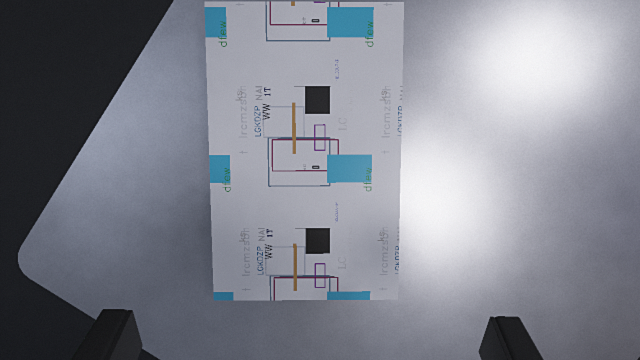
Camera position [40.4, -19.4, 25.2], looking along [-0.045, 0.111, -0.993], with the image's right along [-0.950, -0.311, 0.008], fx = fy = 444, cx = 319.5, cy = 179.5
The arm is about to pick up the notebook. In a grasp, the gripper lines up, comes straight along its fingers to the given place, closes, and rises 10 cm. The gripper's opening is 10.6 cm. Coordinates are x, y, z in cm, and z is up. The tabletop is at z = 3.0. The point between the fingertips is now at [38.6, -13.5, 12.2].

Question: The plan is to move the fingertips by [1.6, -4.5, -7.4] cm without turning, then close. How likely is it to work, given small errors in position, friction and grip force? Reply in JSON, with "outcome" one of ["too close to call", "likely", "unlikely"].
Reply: {"outcome": "unlikely"}
